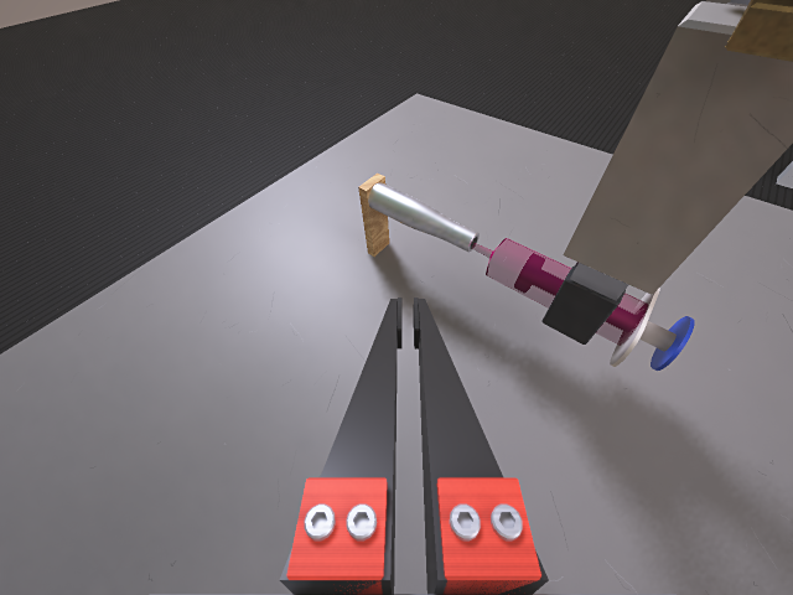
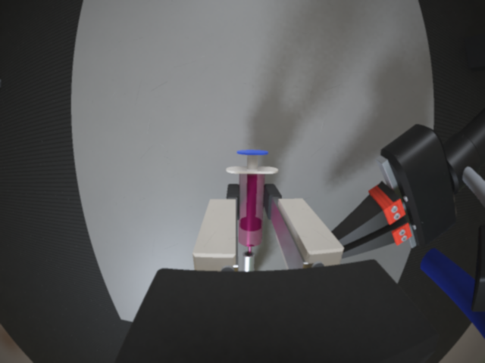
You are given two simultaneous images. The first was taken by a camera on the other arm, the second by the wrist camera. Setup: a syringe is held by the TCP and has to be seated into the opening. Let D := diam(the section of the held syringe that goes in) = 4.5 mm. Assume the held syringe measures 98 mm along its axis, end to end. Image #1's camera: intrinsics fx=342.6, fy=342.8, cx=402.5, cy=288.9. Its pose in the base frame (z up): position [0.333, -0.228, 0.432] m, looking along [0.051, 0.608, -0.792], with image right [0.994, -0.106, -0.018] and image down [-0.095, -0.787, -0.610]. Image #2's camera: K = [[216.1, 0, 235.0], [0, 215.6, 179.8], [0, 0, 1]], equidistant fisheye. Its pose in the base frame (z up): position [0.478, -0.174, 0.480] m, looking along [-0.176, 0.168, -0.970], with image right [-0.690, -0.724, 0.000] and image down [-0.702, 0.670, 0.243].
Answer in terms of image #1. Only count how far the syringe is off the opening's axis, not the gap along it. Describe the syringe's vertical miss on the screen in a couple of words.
Too far down
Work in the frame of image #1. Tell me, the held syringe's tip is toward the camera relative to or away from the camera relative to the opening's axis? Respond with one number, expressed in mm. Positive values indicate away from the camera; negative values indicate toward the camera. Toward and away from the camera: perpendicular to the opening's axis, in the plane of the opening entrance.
-0.1
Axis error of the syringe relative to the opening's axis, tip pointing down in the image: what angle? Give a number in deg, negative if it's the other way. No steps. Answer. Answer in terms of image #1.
-0.3
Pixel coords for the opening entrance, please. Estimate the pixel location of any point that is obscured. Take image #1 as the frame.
(474,242)
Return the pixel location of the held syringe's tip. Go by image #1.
(473,245)
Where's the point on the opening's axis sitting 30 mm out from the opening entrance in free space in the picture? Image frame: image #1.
(525,267)
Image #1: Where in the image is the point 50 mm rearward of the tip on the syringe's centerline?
(564,290)
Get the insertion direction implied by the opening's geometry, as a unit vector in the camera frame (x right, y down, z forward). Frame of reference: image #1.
[-0.79, -0.47, 0.38]
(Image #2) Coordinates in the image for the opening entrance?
(248,253)
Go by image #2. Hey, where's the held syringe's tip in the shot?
(249,252)
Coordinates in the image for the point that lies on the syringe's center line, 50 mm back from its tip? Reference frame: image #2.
(251,205)
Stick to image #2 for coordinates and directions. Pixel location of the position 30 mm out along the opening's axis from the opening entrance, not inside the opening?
(249,226)
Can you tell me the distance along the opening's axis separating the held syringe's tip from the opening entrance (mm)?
0.7 mm
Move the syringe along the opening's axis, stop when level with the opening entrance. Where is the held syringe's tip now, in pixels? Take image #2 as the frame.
(249,253)
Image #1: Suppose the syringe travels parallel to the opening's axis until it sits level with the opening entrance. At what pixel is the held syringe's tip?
(472,245)
